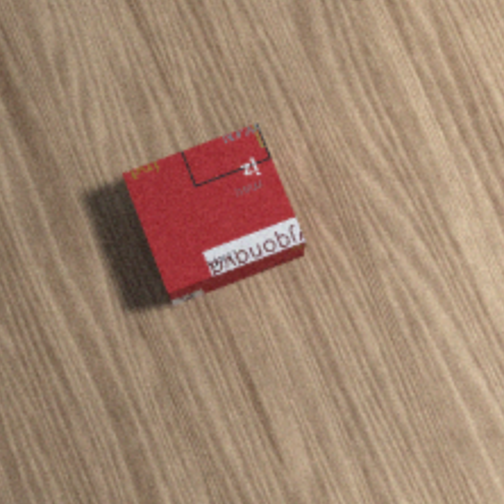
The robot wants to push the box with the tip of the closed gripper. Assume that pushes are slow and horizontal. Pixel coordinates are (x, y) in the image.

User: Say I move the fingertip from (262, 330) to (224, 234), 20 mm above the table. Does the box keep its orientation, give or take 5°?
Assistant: Yes
